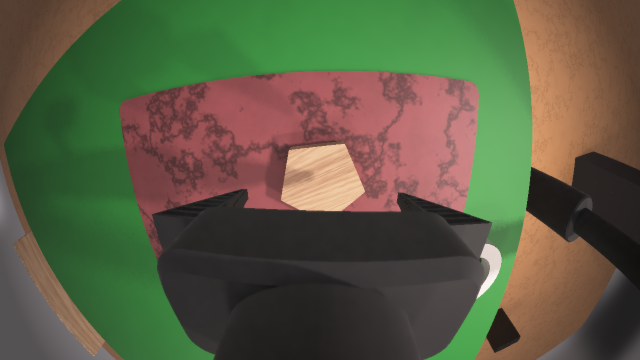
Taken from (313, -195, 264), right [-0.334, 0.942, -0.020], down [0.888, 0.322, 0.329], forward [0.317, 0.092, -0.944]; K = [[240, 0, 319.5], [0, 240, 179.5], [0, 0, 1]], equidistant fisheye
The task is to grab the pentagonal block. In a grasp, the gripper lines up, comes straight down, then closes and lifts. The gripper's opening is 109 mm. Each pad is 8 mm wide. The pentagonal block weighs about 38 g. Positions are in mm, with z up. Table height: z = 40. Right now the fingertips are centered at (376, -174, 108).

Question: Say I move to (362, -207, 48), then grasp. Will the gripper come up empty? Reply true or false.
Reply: true

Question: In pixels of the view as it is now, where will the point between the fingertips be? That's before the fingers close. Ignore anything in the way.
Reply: (293, 145)
